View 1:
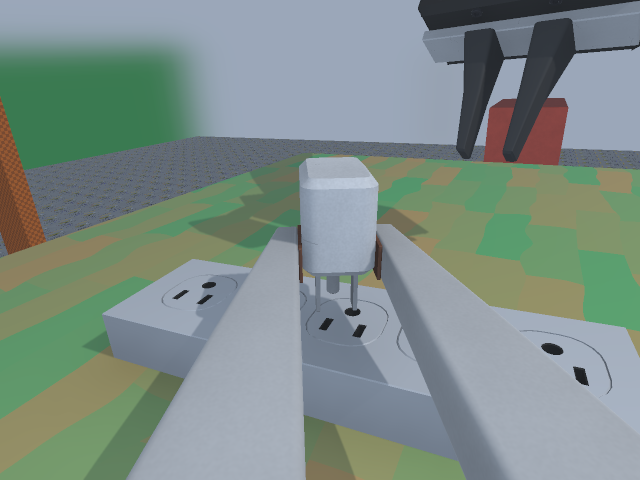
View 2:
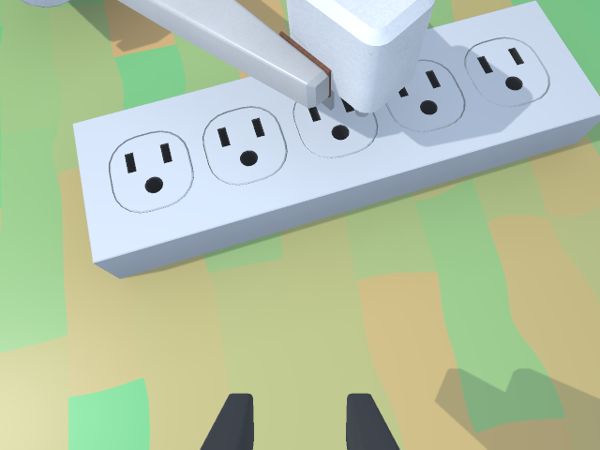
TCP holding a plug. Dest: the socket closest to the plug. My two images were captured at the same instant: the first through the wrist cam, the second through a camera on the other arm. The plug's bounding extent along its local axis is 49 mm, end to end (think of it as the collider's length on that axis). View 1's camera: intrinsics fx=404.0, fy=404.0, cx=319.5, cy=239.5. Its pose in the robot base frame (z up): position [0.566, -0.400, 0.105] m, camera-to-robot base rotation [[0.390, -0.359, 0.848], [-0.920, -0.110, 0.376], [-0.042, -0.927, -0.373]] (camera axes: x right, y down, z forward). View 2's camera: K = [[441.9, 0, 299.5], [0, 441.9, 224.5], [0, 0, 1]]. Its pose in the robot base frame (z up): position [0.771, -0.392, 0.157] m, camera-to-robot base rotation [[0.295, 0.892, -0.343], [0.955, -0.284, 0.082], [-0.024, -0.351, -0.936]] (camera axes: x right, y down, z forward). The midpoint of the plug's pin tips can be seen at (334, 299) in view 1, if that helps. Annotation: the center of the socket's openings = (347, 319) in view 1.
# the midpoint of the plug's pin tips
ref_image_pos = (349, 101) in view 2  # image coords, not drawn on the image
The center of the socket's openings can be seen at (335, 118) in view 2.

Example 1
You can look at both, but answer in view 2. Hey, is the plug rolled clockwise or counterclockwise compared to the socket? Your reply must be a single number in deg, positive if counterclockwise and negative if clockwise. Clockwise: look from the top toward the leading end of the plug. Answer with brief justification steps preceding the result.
Across its leading end, its midline runs from (332, 88) to (367, 116)
Matched to the socket, that would run from (341, 83) to (357, 121)
So it's rolled about 27° counterclockwise
Final answer: +27

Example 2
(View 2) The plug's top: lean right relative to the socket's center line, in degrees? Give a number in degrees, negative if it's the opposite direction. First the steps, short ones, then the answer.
Leading end at (349, 101)
30 mm back along its center line: (354, 37)
If it were straight, that would be at (358, 36)
The difference has a component of 3.9 px left
At about 3.59 px/mm, that's 3.9 / 3.59 = 1.1 mm
Its top leans asin(1.1 / 30) = 2° that way, so its leading end points right
Final answer: -2

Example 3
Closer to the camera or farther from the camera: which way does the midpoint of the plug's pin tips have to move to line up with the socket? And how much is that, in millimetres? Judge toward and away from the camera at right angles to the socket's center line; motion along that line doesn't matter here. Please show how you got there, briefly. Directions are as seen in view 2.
View 2: leading end at (349, 101), socket at (335, 118)
View 1: leading end at (334, 299), socket at (347, 319)
Let g be the gap along the axis, d the offset away from view 2's camera, and s the offset to the right in view 2
s ≈ 4.4 mm
In view 2 it looks 6.0 mm out along the axis: 0.56 g + 0.83 d - 0.02 s = 6.0
In view 1 it looks 7.4 mm out along the axis: 0.84 g - 0.39 d + 0.38 s = 7.4
Solving: g = 7.8 mm, d = 2.1 mm
Final answer: Closer, 2.1 mm

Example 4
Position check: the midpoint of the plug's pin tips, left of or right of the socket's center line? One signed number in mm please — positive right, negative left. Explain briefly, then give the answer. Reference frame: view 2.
Leading end at (349, 101), socket at (335, 118)
Gap along the axis ≈ 7.8 mm
Pushed straight in, it lands at (347, 115)
Its miss has a component of 12.3 px right
Scale that way ≈ 2.79 px/mm
Offset = 12.3 / 2.79 = 4.4 mm
Final answer: +4.4

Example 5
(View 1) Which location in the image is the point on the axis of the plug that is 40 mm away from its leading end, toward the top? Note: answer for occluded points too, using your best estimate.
(335, 194)

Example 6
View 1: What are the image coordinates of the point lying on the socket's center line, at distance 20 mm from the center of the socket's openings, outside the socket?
(346, 271)

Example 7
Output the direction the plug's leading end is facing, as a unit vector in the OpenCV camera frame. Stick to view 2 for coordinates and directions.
[0.06, 0.34, 0.94]

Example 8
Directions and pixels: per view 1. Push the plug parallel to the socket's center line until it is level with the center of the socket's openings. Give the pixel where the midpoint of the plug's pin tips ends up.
(335, 317)

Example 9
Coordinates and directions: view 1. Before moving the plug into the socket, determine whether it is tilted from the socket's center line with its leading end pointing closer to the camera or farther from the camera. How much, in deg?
Farther, 1°

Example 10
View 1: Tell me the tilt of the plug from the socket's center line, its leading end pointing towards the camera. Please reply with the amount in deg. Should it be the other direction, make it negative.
-1
